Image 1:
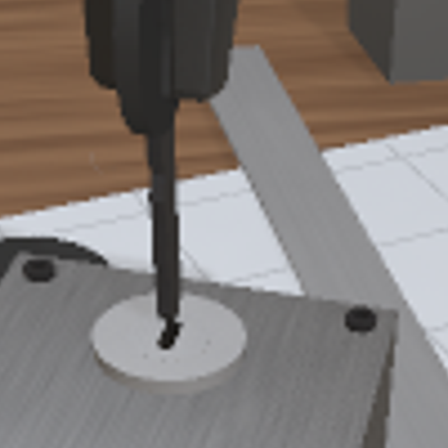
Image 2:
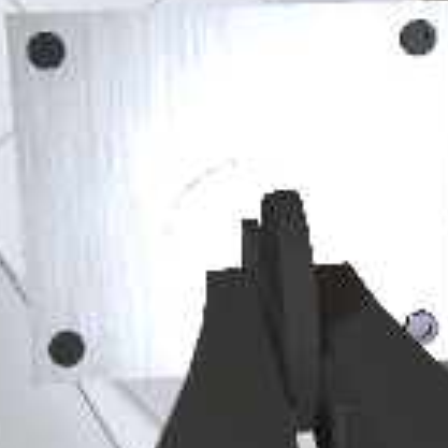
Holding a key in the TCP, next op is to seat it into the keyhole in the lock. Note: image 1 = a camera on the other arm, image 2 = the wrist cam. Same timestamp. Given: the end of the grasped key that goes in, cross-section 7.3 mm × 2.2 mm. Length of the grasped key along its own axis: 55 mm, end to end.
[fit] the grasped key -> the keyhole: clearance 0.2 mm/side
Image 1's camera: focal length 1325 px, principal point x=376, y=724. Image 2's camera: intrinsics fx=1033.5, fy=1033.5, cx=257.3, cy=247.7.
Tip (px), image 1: x=169, y=318
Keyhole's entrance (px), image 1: x=169, y=335
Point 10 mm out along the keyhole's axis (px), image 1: x=166, y=277
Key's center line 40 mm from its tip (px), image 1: x=155, y=53
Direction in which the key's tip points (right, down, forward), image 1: [-0.07, 0.64, 0.76]
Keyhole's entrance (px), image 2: x=249, y=242
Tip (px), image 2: x=250, y=245
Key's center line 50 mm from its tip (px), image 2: x=294, y=326
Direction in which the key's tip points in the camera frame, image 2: [-0.09, -0.16, 0.98]
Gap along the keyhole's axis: 3.1 mm
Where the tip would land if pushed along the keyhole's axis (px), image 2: x=248, y=242
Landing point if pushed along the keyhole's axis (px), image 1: x=170, y=335
